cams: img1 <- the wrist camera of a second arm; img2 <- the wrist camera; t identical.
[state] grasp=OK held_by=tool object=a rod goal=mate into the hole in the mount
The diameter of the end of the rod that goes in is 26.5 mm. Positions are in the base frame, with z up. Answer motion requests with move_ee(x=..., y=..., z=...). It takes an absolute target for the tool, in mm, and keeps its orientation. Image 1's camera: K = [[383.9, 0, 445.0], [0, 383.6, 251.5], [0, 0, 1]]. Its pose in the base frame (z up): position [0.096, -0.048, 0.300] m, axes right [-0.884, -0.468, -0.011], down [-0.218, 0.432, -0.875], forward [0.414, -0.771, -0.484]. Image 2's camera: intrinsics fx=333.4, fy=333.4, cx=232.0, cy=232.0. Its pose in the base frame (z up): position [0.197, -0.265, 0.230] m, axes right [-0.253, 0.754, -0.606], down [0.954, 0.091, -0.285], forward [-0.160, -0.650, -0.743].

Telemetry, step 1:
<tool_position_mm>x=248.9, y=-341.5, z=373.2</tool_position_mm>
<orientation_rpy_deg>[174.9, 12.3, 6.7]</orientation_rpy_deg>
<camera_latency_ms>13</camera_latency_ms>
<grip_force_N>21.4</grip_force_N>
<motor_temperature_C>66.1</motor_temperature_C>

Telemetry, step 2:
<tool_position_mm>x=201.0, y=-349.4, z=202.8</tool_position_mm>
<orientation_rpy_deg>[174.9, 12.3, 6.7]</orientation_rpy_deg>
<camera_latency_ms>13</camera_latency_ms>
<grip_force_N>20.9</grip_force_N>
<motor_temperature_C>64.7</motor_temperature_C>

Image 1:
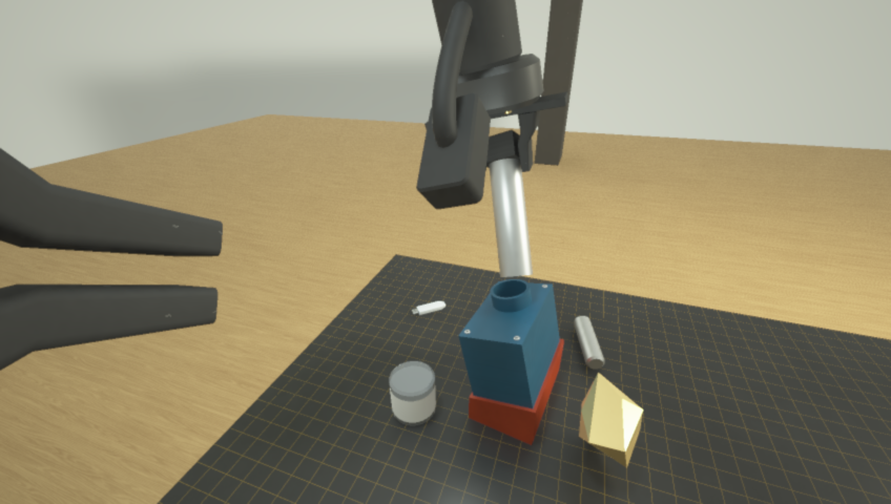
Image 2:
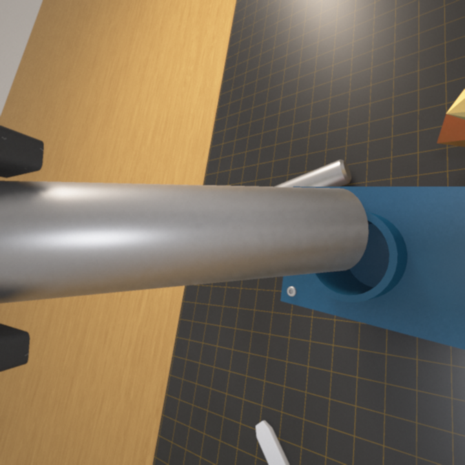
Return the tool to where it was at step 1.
move_ee(x=248.9, y=-341.5, z=373.2)
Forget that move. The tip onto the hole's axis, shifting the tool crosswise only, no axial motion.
move_ee(x=209.2, y=-350.4, z=200.8)
